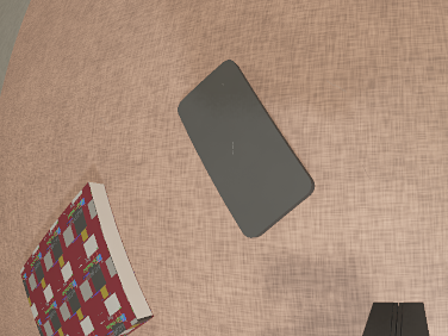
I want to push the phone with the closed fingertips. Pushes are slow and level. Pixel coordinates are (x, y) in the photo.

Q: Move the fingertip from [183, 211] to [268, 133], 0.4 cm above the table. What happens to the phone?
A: It slides, and turns counterclockwise by about 40° (seen from above).
